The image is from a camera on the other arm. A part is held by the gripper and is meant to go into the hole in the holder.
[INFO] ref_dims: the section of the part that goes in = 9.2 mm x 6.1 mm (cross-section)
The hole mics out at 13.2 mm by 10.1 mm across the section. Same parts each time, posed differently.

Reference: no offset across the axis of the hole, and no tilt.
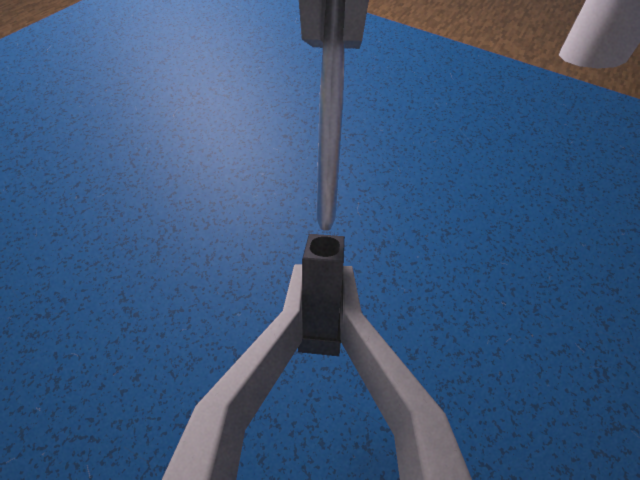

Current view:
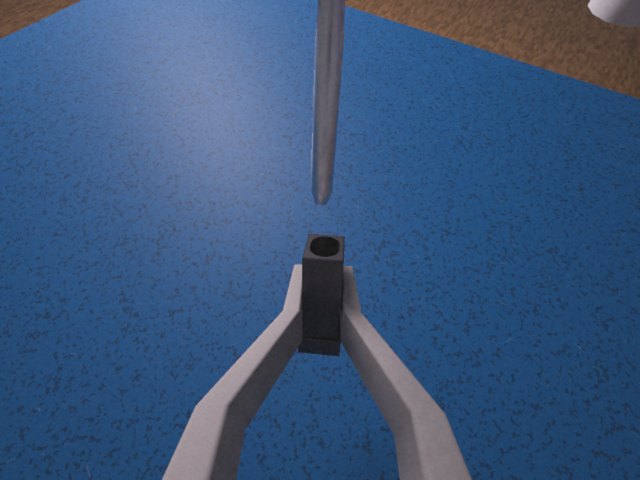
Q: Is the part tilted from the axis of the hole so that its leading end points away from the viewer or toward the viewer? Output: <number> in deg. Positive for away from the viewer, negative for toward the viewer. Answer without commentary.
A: 2
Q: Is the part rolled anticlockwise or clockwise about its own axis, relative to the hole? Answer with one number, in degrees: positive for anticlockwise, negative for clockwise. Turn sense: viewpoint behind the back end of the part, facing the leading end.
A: 10
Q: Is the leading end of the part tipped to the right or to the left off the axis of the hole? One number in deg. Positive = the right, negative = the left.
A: -1
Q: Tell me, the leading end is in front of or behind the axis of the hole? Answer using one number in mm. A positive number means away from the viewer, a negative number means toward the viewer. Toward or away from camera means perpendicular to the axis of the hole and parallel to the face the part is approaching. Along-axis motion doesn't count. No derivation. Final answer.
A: -3.9
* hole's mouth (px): (324, 246)

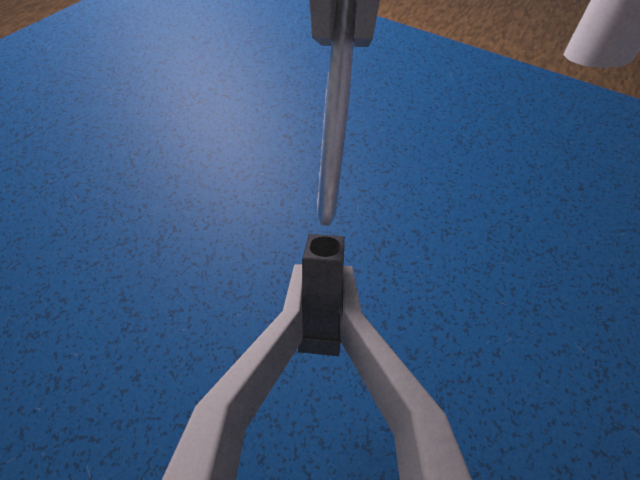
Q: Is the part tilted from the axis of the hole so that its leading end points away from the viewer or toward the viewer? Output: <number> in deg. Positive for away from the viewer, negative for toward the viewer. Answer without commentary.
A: 0
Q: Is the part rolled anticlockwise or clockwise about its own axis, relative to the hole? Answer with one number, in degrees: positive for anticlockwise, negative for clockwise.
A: 8
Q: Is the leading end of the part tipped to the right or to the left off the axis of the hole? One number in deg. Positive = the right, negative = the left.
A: -3
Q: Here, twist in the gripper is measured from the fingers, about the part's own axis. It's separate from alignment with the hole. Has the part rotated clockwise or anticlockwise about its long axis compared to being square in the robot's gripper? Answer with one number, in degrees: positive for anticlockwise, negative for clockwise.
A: 9
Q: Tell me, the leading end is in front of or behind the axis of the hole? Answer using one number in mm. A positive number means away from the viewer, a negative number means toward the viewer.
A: 2.3
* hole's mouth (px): (324, 246)

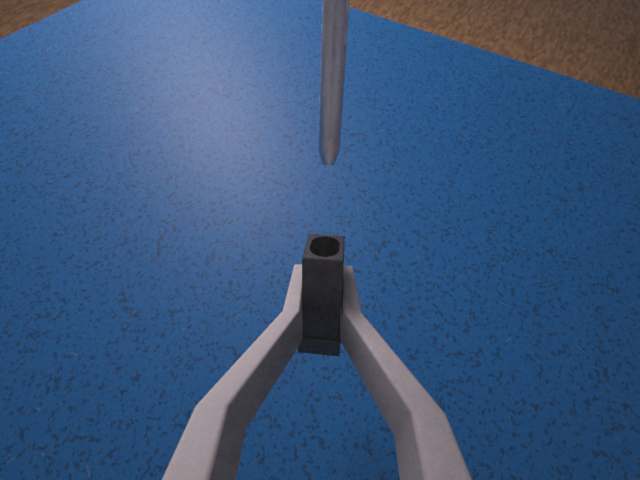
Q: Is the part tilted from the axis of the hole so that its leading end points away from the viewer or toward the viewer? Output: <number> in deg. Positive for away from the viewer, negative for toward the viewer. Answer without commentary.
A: 0
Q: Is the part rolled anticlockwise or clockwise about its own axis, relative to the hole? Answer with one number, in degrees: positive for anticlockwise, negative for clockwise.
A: 0
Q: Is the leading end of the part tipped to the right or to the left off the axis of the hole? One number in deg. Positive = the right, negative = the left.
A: 0
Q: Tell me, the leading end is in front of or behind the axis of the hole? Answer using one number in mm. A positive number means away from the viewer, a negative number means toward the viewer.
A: 1.9
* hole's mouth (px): (324, 246)

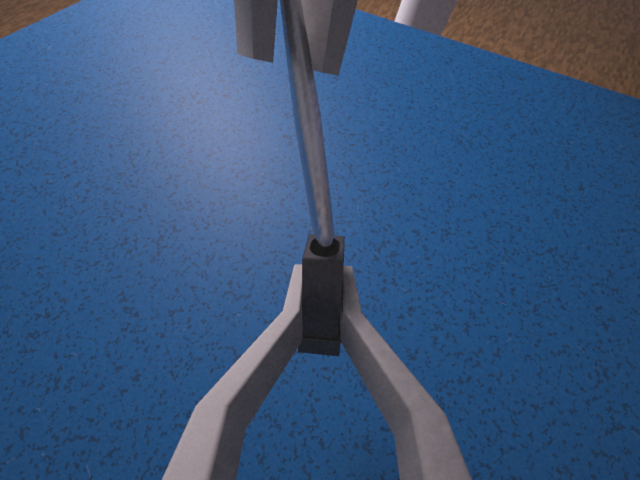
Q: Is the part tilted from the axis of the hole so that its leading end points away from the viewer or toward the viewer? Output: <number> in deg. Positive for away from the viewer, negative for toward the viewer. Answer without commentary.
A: 0
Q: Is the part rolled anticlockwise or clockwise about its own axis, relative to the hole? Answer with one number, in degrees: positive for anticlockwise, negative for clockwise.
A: 28
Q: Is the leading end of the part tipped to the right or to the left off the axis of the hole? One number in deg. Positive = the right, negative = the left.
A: 9
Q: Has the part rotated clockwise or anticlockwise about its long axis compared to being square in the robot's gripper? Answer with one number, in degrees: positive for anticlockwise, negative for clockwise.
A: -1
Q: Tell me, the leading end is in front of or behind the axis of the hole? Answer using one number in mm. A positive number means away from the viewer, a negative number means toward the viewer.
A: -2.9
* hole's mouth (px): (324, 246)

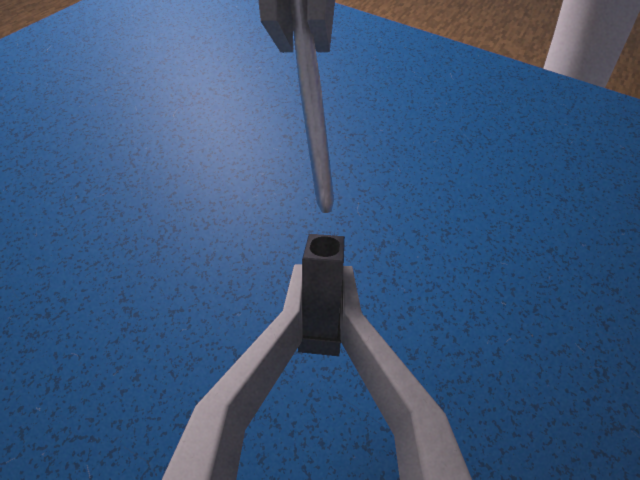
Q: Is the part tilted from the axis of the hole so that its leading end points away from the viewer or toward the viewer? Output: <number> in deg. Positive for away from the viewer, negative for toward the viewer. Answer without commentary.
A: 0
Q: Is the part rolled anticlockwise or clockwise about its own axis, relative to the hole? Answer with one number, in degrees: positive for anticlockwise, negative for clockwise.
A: 5
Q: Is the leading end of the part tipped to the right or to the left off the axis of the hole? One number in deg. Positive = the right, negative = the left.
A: 9
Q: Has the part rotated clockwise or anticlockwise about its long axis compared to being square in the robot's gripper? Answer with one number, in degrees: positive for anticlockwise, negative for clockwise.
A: 5
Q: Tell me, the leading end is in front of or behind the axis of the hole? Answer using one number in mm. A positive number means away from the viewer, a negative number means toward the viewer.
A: 8.1
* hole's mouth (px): (324, 246)
